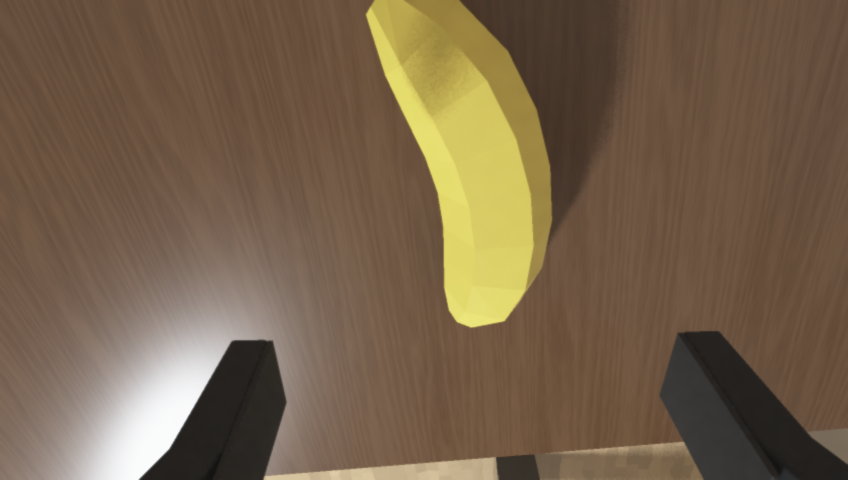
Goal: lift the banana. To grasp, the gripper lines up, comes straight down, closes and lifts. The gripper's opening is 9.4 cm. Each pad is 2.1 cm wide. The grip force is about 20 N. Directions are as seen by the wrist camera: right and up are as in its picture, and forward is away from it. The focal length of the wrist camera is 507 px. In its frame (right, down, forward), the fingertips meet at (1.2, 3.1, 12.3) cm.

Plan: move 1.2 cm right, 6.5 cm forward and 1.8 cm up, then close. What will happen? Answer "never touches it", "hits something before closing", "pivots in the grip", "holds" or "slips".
holds

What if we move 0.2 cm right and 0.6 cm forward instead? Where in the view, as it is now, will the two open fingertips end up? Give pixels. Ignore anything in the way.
(296, 365) and (663, 358)

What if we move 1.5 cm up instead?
(280, 311) and (667, 304)

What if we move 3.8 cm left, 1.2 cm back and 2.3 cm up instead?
(95, 282) and (520, 273)
